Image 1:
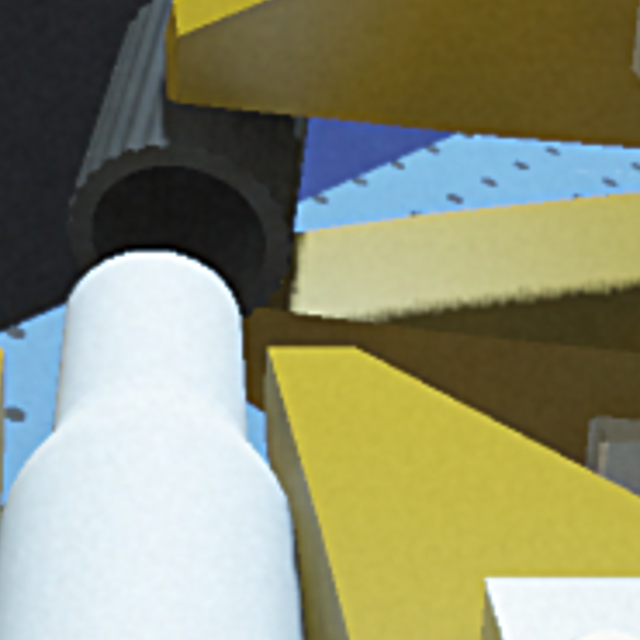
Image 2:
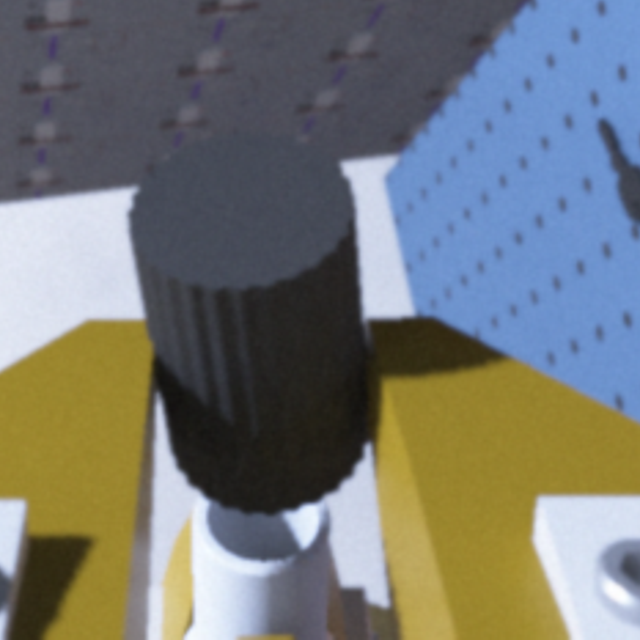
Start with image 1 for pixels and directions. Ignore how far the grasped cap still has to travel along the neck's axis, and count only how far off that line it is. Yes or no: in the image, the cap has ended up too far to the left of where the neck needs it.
No
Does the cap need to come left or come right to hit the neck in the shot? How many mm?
Left, 2.1 mm
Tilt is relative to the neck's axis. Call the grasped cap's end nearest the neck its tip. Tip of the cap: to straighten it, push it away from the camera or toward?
Toward
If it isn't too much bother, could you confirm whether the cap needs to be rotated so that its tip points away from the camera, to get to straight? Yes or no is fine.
No
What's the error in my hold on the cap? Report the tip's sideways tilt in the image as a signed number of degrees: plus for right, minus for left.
-8°
